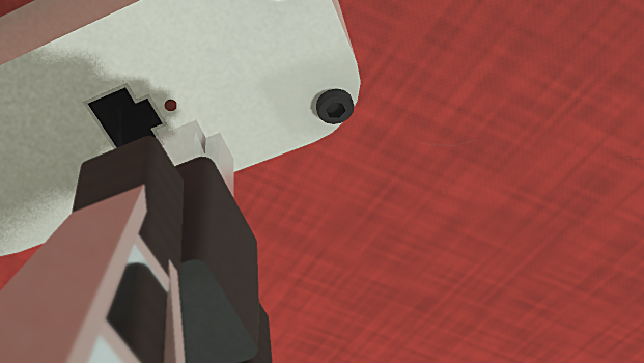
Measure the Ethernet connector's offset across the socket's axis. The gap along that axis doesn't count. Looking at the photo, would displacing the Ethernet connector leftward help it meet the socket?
Yes

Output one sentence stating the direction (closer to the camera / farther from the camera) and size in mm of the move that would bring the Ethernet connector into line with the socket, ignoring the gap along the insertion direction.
Move it 3.2 mm farther from the camera.

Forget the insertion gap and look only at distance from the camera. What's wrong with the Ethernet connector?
Too close to the camera.

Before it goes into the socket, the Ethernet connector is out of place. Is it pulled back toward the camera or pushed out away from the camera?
Pulled back

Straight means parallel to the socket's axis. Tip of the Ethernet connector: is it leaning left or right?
Right.

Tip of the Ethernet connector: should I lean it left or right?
Left.

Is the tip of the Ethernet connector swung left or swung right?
It's swung right.

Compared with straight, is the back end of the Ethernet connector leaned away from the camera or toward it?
Toward the camera

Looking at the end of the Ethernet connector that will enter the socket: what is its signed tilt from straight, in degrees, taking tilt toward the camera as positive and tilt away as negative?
-4.1°
